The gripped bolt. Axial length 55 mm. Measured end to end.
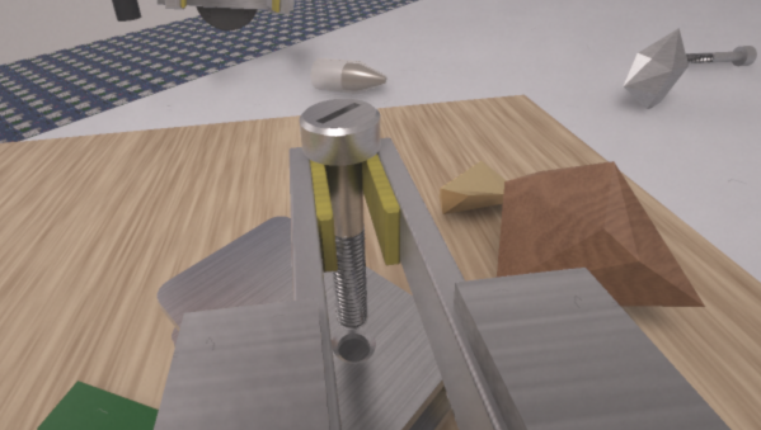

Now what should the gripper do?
It's lined up and straight, so guide it straight in.
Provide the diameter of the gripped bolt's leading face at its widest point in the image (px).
31 px
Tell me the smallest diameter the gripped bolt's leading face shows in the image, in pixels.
26 px
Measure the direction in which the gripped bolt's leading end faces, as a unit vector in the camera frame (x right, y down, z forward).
[0.08, 0.88, 0.47]
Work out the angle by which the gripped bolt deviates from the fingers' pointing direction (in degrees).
88.2°
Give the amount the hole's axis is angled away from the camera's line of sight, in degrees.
36.7°
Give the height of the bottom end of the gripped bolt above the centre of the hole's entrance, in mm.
10 mm
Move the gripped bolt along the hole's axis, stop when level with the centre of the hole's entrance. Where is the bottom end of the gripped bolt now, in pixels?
(353, 343)
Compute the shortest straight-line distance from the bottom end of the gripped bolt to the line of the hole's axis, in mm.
0 mm
